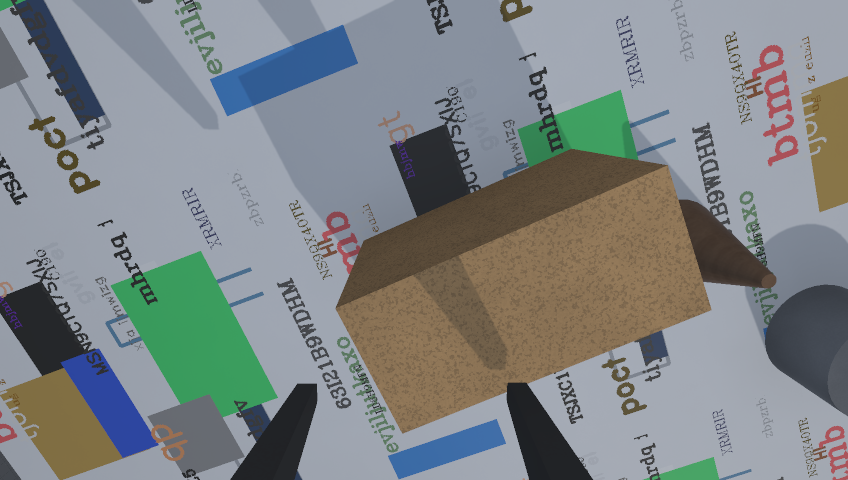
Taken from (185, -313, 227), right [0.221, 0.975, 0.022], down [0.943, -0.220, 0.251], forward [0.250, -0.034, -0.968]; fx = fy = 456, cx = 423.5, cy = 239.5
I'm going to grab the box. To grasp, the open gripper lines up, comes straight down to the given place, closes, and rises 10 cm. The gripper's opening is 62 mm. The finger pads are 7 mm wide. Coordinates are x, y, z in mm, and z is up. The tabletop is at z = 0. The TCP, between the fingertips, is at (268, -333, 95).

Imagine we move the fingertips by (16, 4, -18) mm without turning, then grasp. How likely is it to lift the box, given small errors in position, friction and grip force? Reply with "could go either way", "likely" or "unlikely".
unlikely

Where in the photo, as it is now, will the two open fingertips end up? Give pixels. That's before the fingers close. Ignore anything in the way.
(350, 397) and (515, 397)
